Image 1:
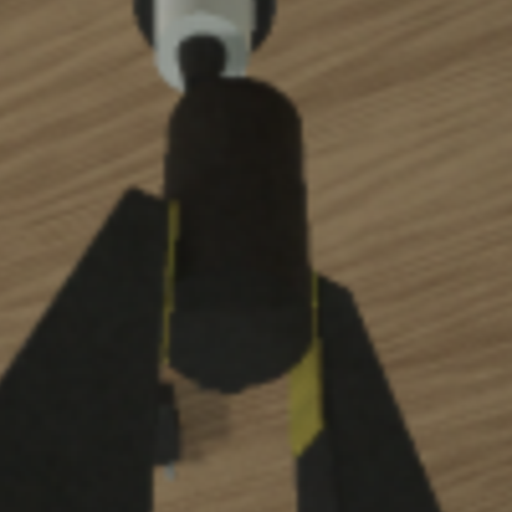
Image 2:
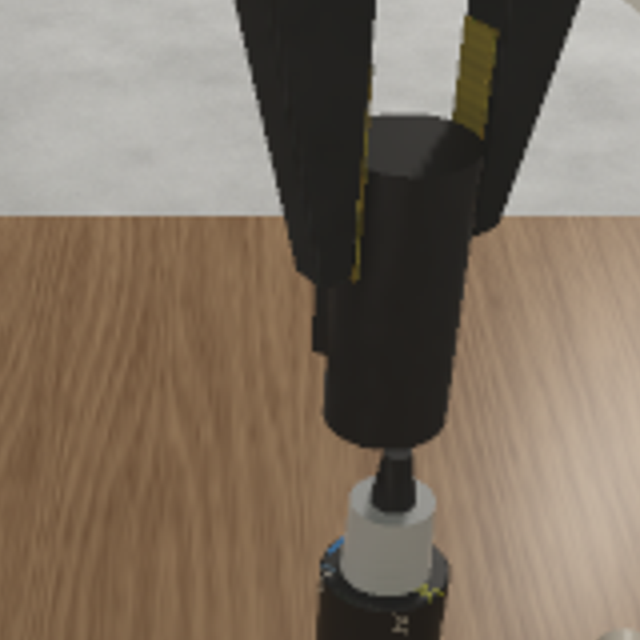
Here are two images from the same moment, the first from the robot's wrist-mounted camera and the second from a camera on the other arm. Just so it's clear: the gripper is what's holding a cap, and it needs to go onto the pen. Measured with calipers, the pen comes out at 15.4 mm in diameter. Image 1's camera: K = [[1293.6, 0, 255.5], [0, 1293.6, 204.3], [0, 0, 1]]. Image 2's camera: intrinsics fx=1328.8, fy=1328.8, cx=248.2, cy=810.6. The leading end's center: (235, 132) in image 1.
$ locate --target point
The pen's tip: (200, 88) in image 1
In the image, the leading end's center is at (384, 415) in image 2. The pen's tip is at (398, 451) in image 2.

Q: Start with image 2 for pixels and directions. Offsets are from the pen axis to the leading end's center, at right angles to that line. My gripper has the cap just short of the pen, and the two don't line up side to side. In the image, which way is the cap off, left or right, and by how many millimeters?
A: Left, 2.7 mm
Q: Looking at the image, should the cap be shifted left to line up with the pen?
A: No
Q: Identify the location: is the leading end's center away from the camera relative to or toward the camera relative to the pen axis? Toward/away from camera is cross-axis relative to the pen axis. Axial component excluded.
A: toward
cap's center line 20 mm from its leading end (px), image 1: (233, 222)
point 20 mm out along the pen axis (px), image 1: (196, 171)
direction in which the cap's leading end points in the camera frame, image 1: [-0.01, -0.60, 0.80]
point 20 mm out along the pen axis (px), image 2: (410, 334)
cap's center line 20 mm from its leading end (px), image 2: (396, 289)
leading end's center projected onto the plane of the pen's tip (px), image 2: (379, 466)
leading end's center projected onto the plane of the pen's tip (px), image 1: (235, 96)
